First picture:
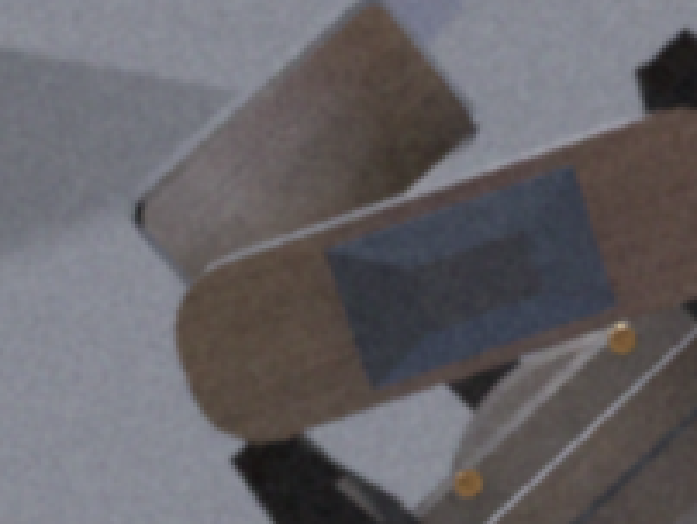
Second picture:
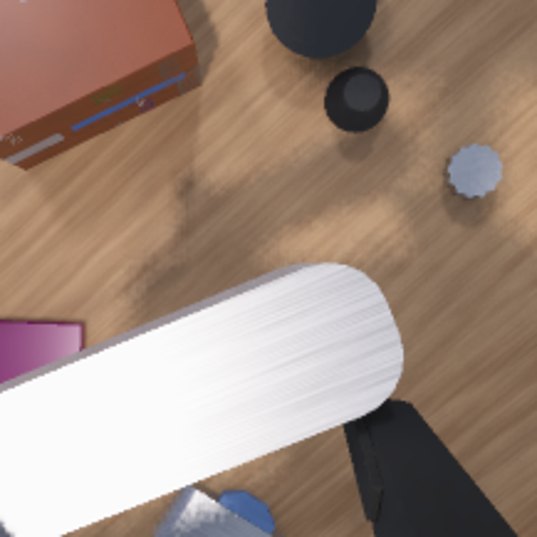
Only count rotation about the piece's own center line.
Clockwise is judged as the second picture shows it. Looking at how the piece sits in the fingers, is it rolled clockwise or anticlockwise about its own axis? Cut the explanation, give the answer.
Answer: Anticlockwise
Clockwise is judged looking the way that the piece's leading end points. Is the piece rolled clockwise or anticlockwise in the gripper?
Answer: Anticlockwise
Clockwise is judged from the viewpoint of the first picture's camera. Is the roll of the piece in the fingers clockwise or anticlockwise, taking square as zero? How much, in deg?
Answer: Clockwise, 24.6°
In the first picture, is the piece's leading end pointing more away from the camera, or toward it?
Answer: Toward
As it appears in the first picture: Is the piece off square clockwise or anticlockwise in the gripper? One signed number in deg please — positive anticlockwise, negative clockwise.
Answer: -24.6
